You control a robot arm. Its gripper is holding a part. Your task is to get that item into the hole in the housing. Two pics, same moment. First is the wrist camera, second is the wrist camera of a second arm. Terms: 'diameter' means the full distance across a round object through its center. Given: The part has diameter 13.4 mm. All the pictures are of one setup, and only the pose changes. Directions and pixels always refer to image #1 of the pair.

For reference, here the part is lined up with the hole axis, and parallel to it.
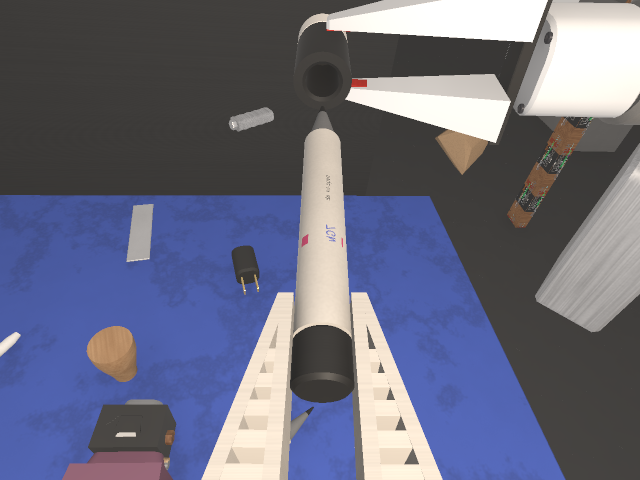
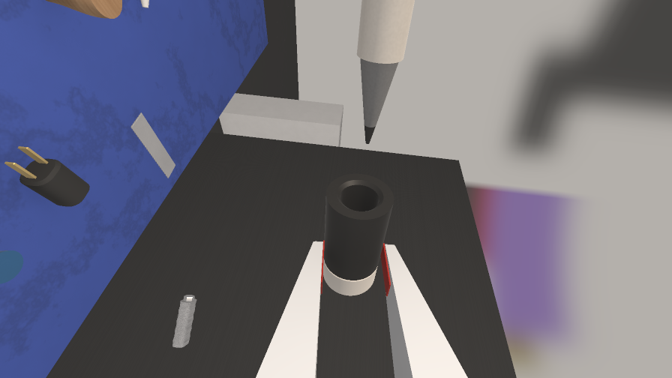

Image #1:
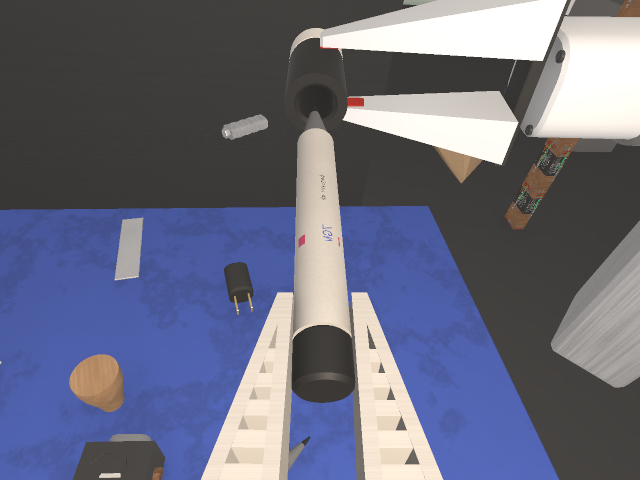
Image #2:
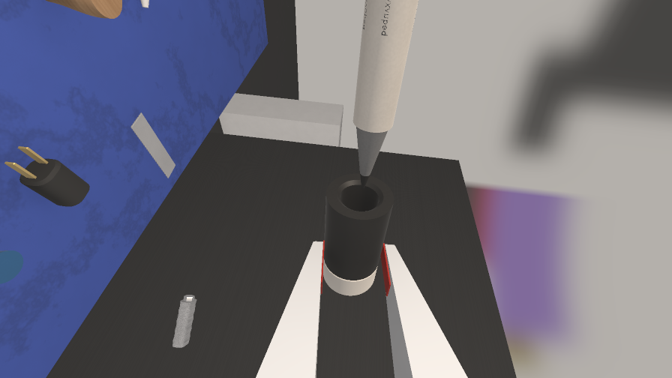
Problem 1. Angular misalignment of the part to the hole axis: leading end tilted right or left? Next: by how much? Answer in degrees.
left, 1.2 degrees
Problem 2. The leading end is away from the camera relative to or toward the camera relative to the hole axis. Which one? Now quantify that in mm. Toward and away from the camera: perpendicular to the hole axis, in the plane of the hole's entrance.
toward, 1 mm
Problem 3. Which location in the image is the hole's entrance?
(316, 104)
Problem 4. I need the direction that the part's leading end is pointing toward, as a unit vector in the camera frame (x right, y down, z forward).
[-0.03, -0.72, 0.70]

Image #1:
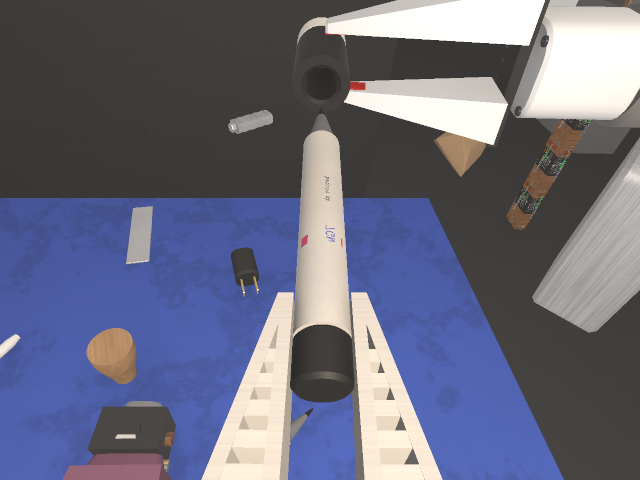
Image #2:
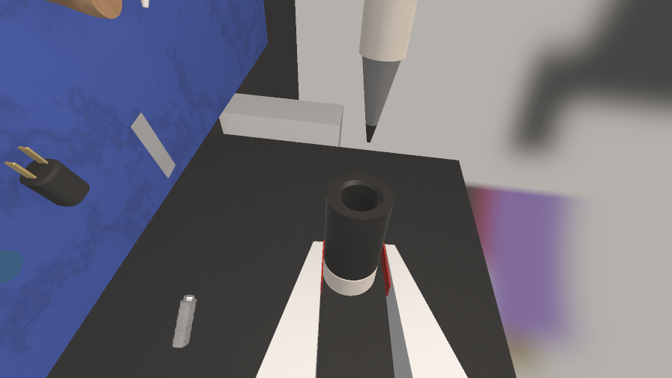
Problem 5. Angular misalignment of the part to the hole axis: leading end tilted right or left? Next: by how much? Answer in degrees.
left, 0.1 degrees
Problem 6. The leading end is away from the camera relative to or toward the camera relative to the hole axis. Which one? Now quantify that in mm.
0 mm
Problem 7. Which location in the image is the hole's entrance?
(321, 85)
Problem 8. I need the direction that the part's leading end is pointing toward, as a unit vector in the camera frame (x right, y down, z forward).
[0.00, -0.71, 0.71]

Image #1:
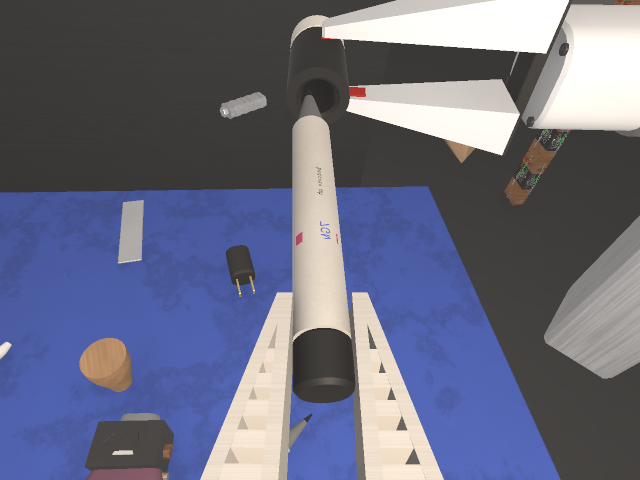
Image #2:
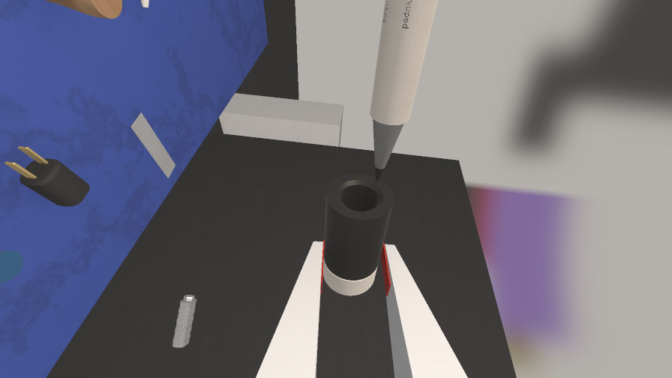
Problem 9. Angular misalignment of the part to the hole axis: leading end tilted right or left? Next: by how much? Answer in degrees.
left, 2.1 degrees
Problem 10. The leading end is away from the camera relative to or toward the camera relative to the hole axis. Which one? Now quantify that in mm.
toward, 7 mm
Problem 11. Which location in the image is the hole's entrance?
(318, 98)
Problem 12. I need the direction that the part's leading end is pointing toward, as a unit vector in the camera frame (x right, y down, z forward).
[-0.05, -0.76, 0.64]

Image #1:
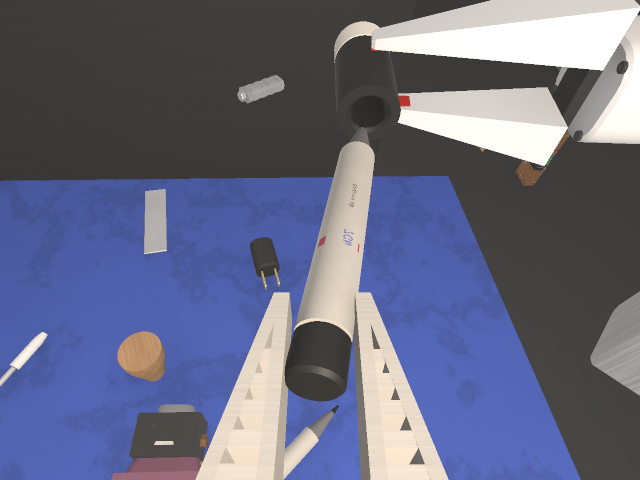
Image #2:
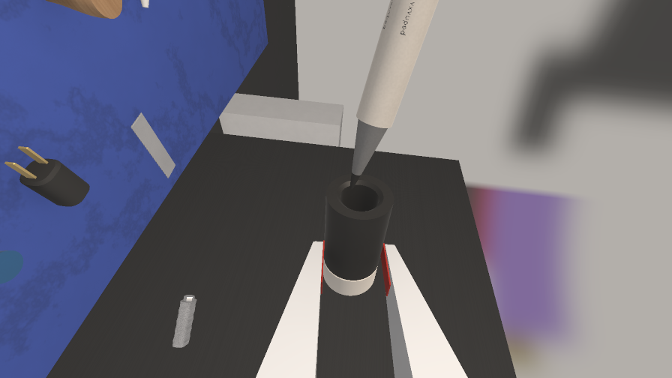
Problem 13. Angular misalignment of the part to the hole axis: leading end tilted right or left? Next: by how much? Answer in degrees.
right, 7.0 degrees
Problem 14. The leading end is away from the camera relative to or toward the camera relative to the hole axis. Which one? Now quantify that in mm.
away, 3 mm
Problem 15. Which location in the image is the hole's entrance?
(368, 114)
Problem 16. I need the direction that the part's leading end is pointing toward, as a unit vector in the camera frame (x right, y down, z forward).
[0.17, -0.66, 0.74]

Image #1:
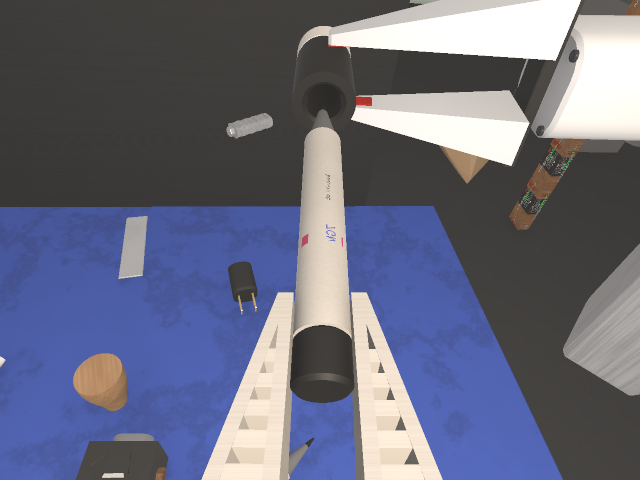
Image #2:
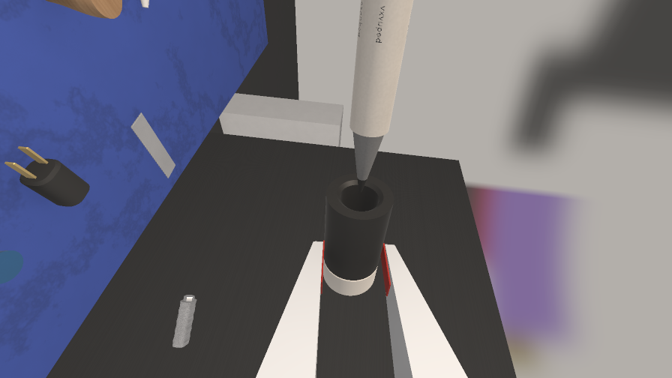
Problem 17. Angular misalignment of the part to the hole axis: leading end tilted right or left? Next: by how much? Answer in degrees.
0.0 degrees
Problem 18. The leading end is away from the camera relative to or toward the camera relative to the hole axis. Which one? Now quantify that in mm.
0 mm
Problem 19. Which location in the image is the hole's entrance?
(323, 104)
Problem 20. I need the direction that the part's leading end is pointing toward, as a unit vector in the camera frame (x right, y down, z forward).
[0.01, -0.72, 0.69]
